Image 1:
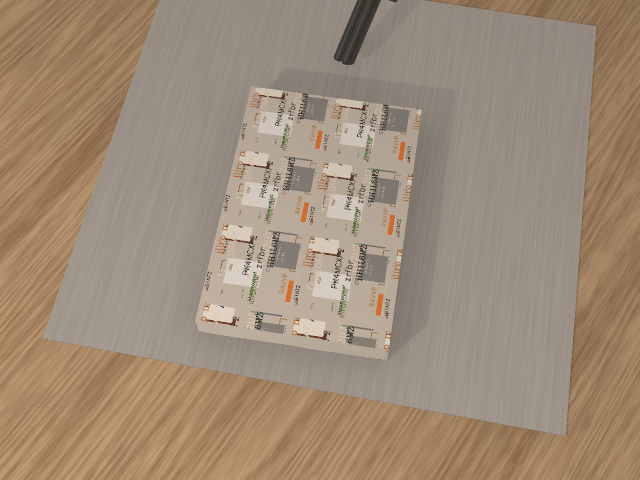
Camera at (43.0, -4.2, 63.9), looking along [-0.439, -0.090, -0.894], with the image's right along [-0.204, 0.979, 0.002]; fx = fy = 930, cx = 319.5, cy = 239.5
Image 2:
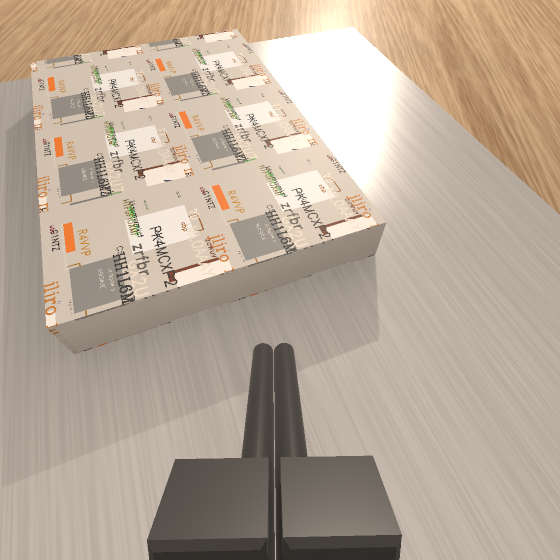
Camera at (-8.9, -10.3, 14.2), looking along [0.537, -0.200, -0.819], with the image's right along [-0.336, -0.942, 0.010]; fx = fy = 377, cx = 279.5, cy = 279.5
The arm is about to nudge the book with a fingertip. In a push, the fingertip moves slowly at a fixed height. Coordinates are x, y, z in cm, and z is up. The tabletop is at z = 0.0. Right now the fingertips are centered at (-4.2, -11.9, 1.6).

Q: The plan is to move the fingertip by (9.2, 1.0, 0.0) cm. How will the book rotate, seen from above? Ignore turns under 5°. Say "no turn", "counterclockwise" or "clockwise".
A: no turn
